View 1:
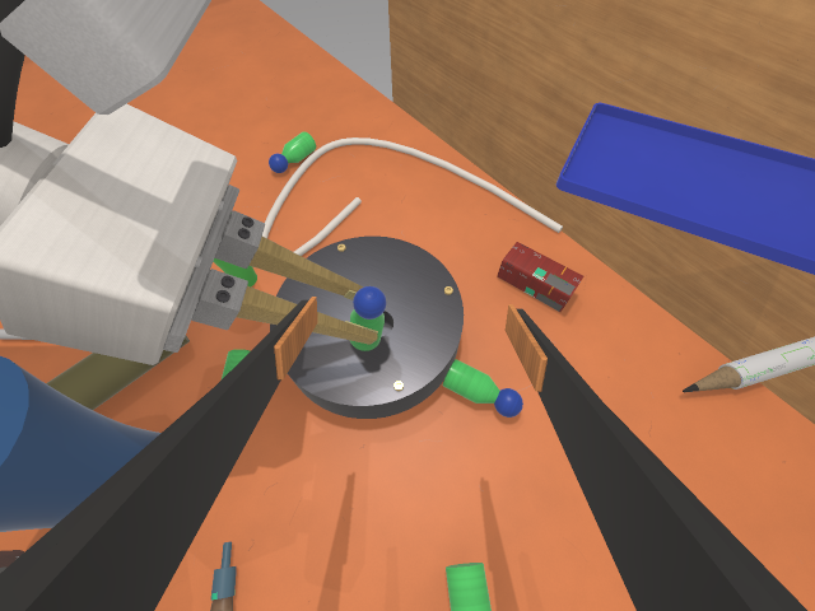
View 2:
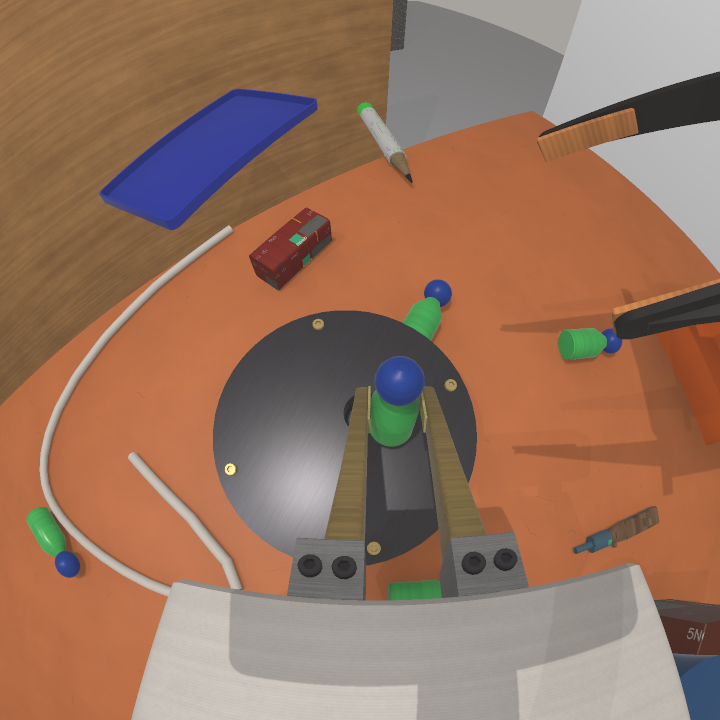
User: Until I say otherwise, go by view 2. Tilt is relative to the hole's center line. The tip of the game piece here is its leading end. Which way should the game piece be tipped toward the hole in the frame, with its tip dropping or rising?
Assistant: rising

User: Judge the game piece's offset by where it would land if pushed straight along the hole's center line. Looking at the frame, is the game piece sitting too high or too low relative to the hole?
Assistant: Too low

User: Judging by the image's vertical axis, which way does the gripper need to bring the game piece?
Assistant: Up

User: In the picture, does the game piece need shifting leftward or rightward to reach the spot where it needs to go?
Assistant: It needs shifting leftward.

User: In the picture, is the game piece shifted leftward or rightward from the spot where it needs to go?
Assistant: It's shifted rightward.

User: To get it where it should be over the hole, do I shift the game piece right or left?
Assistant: left
